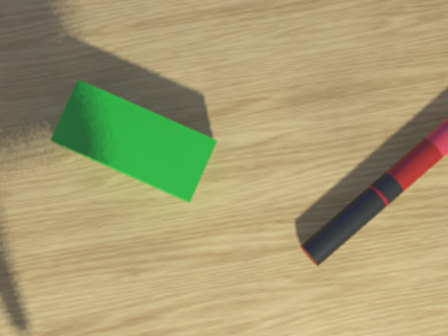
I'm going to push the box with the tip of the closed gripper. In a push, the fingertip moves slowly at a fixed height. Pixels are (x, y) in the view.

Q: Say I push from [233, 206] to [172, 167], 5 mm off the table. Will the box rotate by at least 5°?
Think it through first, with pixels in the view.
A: In the view, it goes mostly left.
The center of mass is at [134, 142].
The push's line passes through the center of mass.
Pushing left, through the center of mass, slides it with almost no turn.
Answer: No.
